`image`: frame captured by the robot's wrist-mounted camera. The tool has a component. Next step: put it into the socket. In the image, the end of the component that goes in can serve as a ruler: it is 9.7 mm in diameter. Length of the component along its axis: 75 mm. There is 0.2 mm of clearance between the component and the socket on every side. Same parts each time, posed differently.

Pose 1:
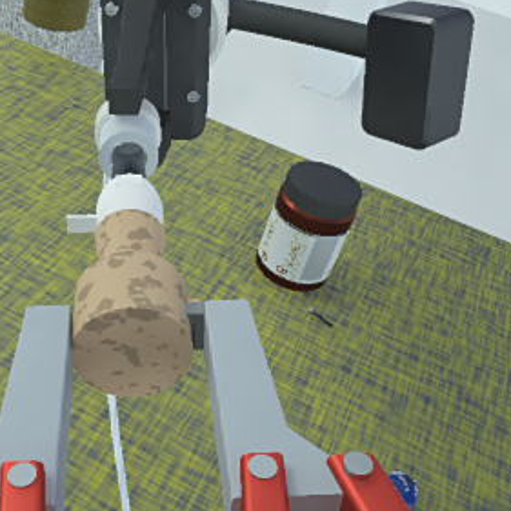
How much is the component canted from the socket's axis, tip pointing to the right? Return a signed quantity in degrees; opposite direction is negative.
0
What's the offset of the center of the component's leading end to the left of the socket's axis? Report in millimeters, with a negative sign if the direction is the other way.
0.0

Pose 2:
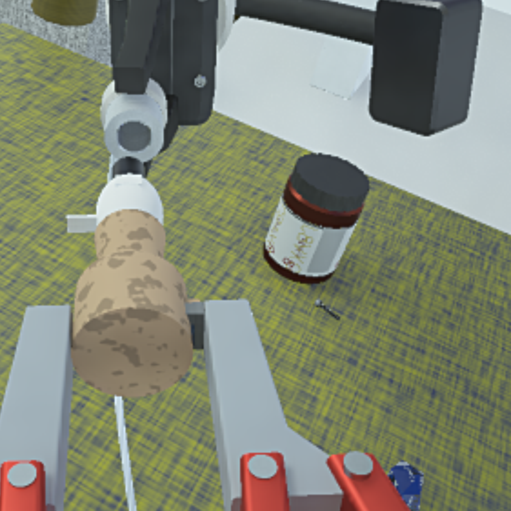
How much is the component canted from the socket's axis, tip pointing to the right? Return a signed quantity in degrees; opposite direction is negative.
-1
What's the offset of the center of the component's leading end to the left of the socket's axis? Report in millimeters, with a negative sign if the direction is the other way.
1.6

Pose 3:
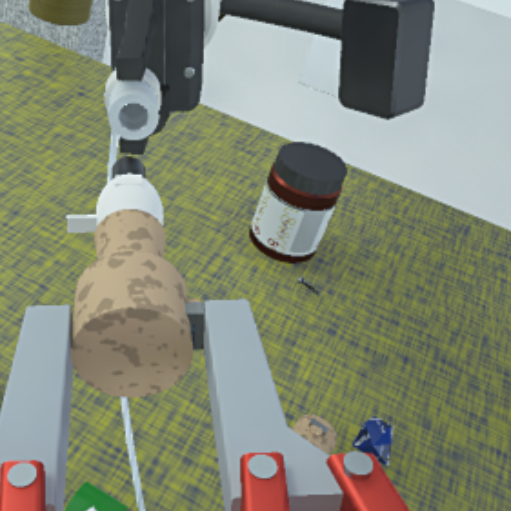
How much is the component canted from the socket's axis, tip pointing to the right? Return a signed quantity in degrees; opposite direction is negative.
0
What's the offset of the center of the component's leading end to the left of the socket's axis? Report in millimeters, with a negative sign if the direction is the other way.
2.0

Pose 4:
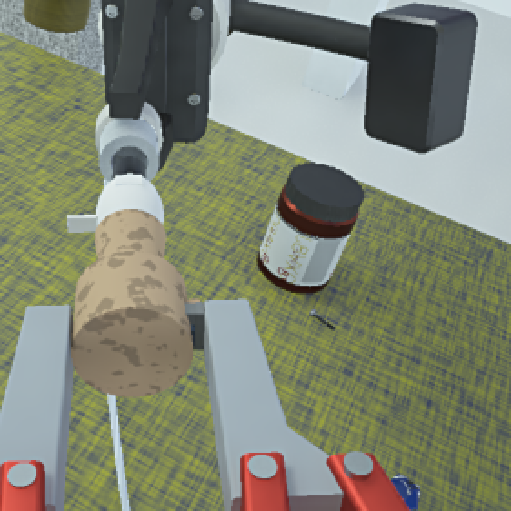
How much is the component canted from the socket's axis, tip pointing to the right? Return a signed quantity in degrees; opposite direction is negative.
0
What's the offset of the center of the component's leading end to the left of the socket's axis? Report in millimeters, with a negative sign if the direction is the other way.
0.0

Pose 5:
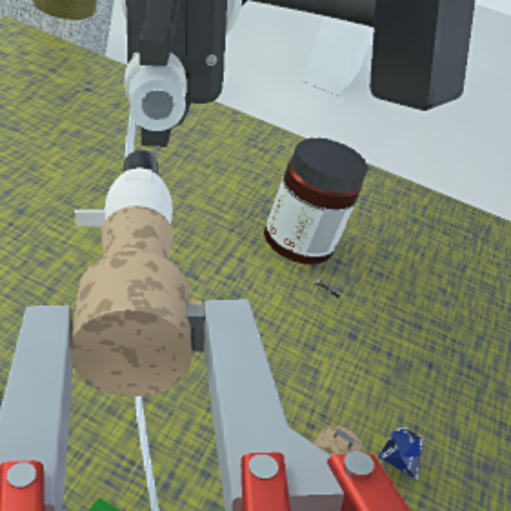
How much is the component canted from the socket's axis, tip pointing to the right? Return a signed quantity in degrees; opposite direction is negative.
3
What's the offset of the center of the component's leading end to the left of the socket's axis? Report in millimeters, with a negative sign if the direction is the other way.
6.2
